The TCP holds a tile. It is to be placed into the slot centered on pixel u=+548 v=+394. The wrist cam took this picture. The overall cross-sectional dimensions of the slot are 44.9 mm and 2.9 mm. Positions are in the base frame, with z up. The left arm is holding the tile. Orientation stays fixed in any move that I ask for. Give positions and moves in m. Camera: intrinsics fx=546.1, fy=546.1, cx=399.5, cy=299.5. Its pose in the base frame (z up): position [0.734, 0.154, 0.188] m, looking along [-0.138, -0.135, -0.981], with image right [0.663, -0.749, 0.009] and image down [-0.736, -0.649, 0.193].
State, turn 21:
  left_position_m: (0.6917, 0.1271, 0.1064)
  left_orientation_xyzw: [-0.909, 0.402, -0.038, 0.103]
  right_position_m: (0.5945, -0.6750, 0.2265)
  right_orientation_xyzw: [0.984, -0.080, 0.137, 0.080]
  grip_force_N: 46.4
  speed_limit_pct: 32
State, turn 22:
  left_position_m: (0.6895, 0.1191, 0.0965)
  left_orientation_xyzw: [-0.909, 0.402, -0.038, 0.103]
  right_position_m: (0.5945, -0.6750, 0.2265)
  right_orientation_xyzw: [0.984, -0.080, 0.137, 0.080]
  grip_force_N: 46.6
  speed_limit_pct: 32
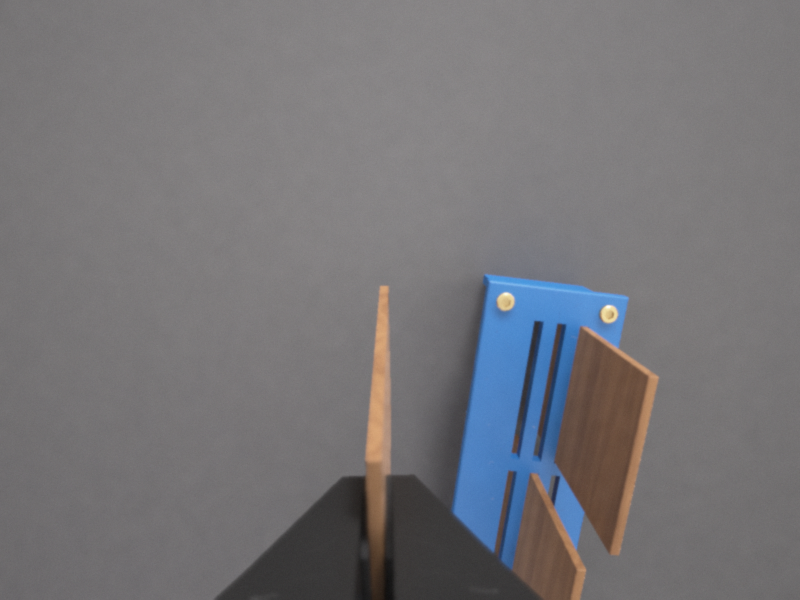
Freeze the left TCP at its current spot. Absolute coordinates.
(0.6895, 0.1191, 0.0965)
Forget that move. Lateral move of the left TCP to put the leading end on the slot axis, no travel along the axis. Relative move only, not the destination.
(0.0223, -0.0467, 0.0000)
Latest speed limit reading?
32%
